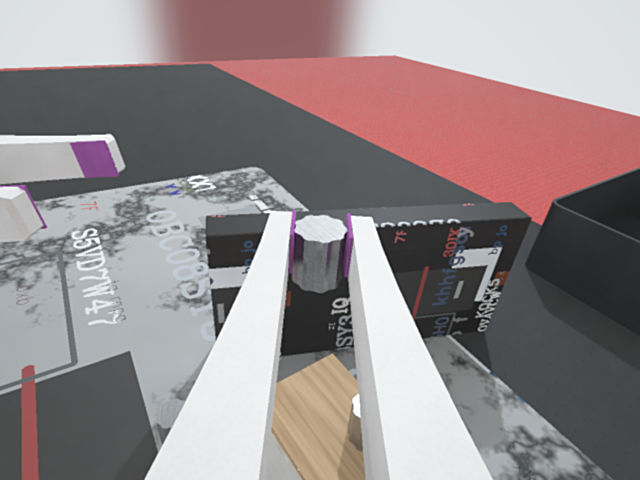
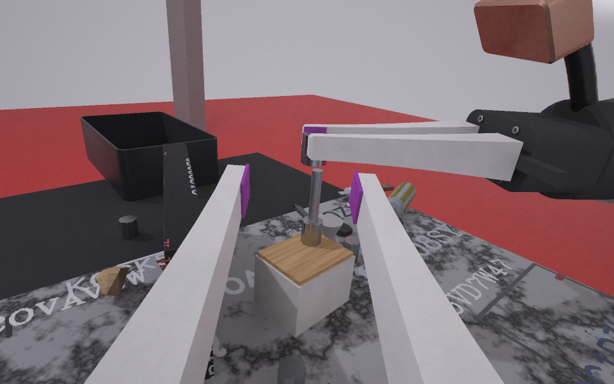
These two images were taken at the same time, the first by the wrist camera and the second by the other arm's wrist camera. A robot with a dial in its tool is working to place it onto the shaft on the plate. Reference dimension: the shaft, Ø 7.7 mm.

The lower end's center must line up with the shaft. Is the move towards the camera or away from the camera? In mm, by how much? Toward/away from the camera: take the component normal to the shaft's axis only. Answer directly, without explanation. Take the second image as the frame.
26.8 mm away
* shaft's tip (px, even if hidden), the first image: (391, 331)
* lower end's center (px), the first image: (316, 277)
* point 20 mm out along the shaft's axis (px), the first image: (402, 284)
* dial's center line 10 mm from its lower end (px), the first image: (318, 252)
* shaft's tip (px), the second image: (317, 170)
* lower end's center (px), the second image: (313, 163)
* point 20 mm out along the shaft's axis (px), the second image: (320, 143)
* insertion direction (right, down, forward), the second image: [-0.07, 0.92, 0.39]
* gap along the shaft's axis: 14.0 mm
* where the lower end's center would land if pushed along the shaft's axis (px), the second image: (311, 183)
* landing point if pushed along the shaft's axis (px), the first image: (314, 309)

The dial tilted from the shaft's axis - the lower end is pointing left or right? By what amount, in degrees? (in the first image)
0°
